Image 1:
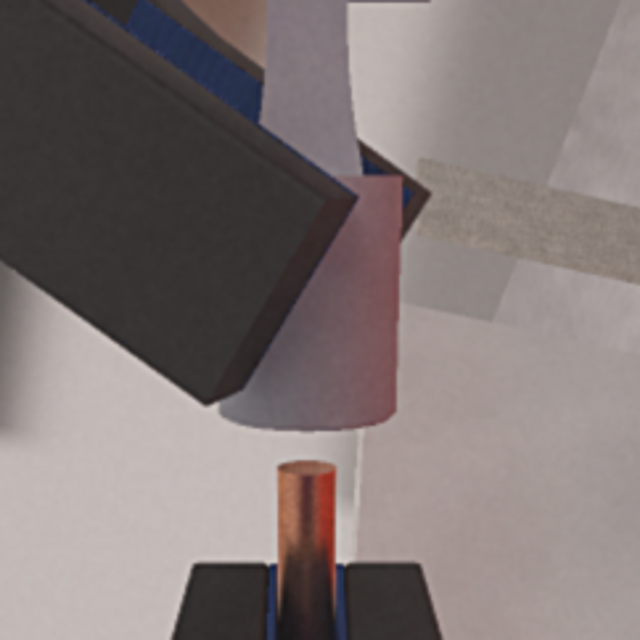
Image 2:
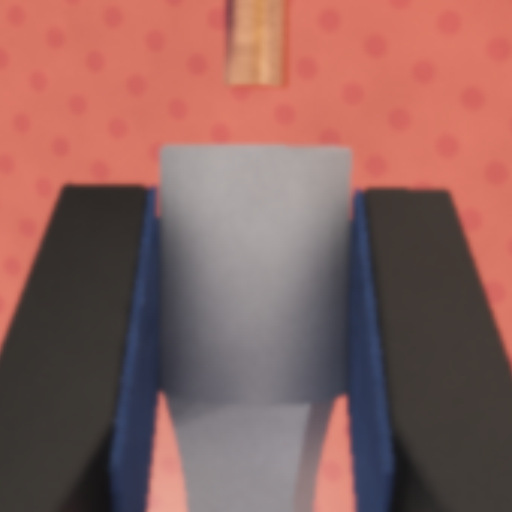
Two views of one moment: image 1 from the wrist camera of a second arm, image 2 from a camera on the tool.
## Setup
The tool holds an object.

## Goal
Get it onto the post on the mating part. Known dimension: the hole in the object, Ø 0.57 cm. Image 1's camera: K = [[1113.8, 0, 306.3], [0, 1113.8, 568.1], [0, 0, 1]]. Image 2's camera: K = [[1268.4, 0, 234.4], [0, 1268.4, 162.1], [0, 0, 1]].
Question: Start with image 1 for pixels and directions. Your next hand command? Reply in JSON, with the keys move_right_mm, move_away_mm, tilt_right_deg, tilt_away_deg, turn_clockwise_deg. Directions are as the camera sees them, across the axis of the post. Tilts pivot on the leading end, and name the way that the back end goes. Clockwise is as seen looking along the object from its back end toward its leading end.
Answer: {"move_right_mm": 0.0, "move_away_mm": -0.1, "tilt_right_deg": 0, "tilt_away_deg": 0, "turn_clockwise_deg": 0}
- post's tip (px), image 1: (306, 467)
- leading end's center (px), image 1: (307, 413)
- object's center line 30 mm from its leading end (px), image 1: (307, 36)
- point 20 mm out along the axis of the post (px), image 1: (306, 233)
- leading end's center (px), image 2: (255, 146)
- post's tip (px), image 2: (255, 86)
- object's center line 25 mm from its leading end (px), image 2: (252, 453)
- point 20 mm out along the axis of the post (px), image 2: (252, 332)
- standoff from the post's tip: 0.0049 m
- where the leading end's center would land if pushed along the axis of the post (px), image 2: (256, 86)
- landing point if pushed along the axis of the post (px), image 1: (307, 467)
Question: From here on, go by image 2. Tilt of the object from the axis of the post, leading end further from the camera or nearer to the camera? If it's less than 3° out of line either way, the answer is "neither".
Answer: neither
